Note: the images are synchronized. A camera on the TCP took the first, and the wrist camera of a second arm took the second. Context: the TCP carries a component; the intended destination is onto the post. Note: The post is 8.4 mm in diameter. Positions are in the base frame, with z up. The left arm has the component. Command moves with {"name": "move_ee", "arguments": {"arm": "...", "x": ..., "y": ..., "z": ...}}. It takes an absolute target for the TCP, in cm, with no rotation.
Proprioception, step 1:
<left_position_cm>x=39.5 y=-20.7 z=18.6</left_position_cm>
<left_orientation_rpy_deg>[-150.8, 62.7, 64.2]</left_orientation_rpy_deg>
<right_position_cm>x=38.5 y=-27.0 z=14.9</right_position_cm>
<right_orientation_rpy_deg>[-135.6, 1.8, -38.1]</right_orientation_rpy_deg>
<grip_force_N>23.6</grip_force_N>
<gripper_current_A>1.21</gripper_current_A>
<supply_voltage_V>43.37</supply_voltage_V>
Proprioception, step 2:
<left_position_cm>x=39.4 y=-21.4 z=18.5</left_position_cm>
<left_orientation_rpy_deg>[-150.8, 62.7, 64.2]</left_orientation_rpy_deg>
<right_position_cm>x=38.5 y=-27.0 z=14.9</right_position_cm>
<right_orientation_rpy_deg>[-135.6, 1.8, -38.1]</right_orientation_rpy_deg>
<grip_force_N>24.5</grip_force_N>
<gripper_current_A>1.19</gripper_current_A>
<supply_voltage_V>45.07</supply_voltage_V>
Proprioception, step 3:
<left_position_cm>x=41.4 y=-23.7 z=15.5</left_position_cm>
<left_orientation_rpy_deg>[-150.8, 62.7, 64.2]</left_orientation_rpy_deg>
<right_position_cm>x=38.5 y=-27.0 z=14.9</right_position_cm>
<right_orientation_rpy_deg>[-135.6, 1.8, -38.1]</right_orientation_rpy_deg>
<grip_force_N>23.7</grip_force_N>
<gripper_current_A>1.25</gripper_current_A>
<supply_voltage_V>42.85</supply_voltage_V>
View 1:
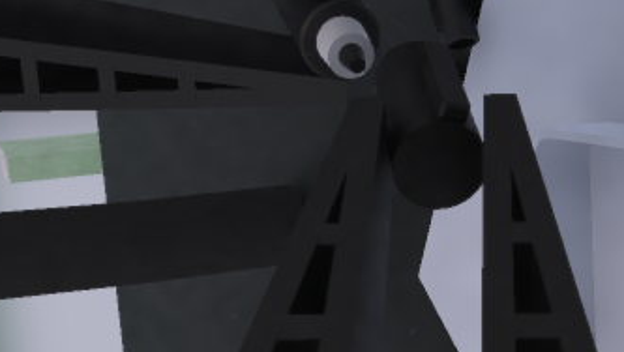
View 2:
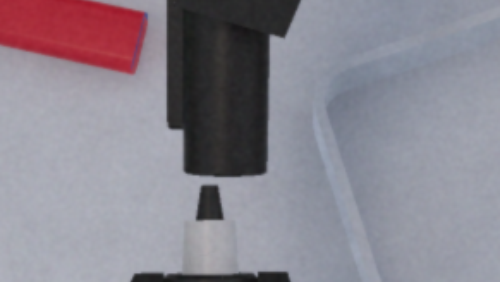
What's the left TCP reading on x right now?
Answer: 41.4 cm
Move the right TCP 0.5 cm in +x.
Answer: {"name": "move_ee", "arguments": {"arm": "right", "x": 39.0, "y": -27.0, "z": 14.9}}
